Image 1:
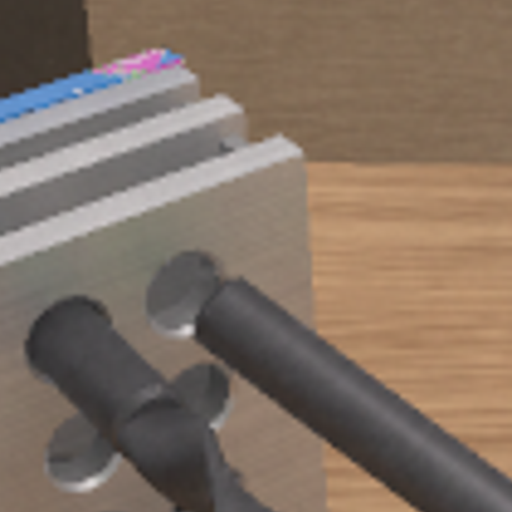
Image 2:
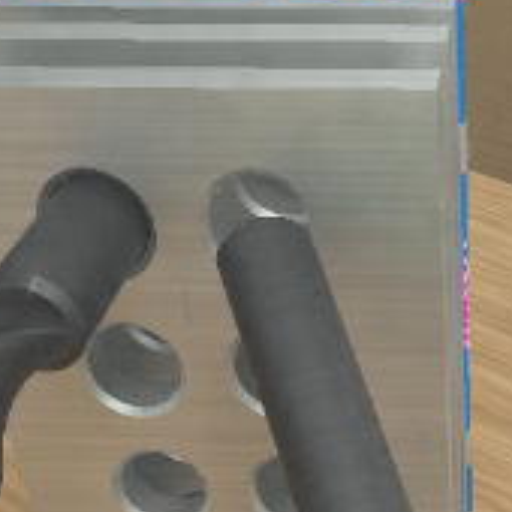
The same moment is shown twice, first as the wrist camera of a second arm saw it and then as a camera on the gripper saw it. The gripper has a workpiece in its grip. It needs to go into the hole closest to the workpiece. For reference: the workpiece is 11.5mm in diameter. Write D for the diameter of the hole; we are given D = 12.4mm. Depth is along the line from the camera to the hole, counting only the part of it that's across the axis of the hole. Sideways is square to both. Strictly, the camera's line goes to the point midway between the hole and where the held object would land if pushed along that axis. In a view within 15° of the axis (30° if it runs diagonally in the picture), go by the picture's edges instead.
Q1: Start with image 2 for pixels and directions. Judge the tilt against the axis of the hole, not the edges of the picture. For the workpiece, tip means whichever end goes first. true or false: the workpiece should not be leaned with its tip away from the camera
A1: false
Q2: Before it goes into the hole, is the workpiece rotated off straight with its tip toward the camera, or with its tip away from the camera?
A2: It's rotated with its tip toward the camera.
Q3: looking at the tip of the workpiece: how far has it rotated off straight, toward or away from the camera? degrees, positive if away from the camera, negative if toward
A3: -12°
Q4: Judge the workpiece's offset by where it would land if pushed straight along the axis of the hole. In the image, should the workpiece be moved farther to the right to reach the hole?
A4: No
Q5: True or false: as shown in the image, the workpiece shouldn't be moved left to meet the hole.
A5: False
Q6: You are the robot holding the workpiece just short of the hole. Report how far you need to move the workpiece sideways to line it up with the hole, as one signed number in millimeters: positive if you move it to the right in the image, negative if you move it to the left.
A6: -1.2 mm
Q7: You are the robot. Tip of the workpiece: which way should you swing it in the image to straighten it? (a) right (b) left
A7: a
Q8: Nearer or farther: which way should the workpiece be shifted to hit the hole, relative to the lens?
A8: Farther
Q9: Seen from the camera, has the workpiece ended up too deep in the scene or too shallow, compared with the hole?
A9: Too shallow
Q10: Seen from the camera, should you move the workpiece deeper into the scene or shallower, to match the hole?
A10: Deeper
